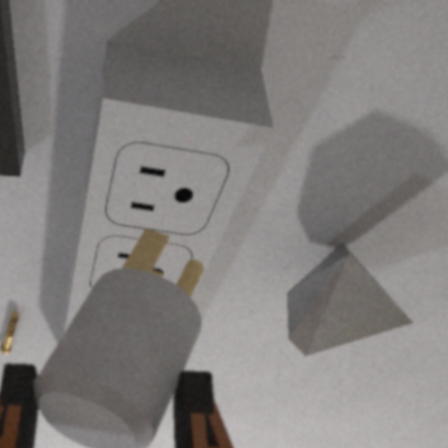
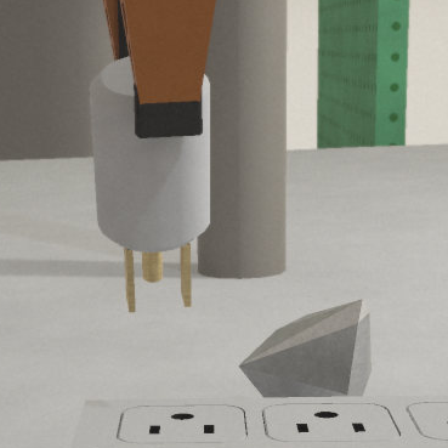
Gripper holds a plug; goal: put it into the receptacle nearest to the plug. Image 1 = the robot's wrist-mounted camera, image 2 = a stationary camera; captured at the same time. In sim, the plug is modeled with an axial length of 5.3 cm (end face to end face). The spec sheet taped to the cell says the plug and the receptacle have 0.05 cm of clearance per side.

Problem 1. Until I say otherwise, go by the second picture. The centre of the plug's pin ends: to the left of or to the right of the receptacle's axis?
Left
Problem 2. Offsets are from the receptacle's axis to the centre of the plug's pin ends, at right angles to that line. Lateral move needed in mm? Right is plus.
5.6 mm
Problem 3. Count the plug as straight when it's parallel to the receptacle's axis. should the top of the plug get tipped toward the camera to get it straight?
no
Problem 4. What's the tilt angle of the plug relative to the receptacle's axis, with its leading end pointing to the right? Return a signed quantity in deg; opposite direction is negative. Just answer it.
0
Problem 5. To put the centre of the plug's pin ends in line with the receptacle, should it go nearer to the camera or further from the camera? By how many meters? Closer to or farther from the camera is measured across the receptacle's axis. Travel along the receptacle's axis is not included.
0.0005 m nearer
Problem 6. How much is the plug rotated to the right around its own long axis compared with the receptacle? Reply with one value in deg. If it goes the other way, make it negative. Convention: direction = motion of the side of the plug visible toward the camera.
8
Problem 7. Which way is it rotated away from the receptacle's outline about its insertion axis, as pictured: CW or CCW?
CCW
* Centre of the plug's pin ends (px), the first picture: (173, 258)
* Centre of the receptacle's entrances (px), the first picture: (164, 192)
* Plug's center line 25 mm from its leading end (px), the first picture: (137, 327)
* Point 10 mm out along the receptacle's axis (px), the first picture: (165, 215)
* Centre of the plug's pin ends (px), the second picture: (155, 291)
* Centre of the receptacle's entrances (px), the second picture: (182, 423)
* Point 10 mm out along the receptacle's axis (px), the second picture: (181, 382)
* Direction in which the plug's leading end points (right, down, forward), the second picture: [0.08, 0.79, 0.61]
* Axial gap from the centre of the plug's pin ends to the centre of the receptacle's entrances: 0.0319 m
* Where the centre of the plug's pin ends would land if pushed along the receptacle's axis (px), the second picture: (158, 423)
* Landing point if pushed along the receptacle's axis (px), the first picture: (170, 176)
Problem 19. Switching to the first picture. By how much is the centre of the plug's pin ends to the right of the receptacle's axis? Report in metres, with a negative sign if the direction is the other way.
0.0019
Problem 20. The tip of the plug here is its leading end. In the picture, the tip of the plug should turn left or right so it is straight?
left
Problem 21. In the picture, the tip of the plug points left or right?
right
